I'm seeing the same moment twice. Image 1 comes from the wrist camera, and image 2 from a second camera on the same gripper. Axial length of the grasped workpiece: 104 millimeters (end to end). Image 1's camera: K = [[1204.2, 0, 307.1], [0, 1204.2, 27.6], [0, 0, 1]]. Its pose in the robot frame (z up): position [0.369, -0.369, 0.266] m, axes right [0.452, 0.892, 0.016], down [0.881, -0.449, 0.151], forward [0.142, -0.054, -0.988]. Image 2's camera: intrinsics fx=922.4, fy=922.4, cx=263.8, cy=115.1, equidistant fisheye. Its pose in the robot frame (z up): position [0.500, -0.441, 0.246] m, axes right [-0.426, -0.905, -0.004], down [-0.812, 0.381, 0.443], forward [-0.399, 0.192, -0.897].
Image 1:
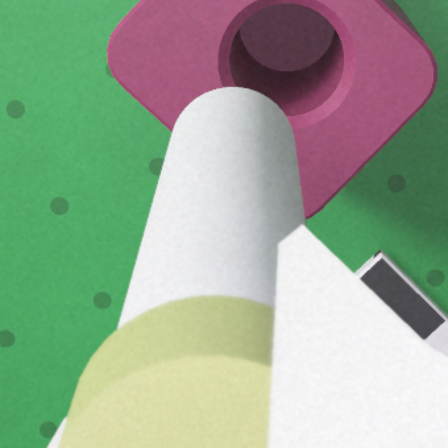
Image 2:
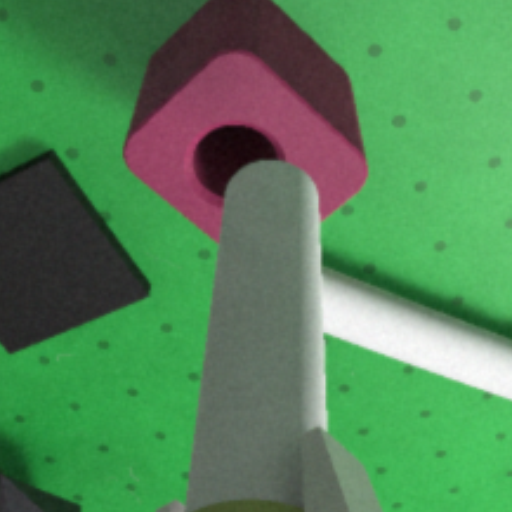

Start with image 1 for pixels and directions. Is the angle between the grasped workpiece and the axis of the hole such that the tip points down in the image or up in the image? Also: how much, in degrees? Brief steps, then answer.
Tip at (232, 146)
50 mm back along its center line: (225, 254)
If it were straight, that would be at (213, 251)
The difference has a component of 3.4 px down in the image
At about 8.14 px/mm, that's 3.4 / 8.14 = 0.4 mm
Its back end leans asin(0.4 / 50) = 0° that way
Answer: 0 deg
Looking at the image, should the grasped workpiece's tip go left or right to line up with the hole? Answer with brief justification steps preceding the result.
Tip at (232, 146), hole at (286, 62)
Gap along the axis ≈ 28.2 mm
Pushed straight in, it lands at (239, 108)
Its miss has a component of 47.1 px left
Scale that way ≈ 5.51 px/mm
Offset = 47.1 / 5.51 = 8.5 mm
Answer: right
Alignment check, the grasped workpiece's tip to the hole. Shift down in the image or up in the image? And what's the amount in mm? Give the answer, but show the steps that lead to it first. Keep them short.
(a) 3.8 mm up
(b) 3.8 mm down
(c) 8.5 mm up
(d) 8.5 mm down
Tip at (232, 146), hole at (286, 62)
Gap along the axis ≈ 28.2 mm
Pushed straight in, it lands at (239, 108)
Its miss has a component of 45.8 px down in the image
Scale that way ≈ 5.4 px/mm
Offset = 45.8 / 5.4 = 8.5 mm
Answer: c
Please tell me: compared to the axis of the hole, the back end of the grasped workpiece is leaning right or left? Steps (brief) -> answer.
Tip at (232, 146)
50 mm back along its center line: (225, 254)
If it were straight, that would be at (213, 251)
The difference has a component of 11.4 px right
At about 8.49 px/mm, that's 11.4 / 8.49 = 1.3 mm
Its back end leans asin(1.3 / 50) = 1° that way, so its tip points left
Answer: right
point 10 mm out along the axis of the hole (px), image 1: (286, 72)
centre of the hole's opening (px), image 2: (235, 166)
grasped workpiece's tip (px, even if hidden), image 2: (271, 198)
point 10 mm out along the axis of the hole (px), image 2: (233, 187)
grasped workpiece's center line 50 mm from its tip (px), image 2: (264, 352)
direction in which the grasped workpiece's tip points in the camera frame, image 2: [0.03, -0.43, 0.90]
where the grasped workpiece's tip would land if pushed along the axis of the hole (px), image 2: (271, 136)
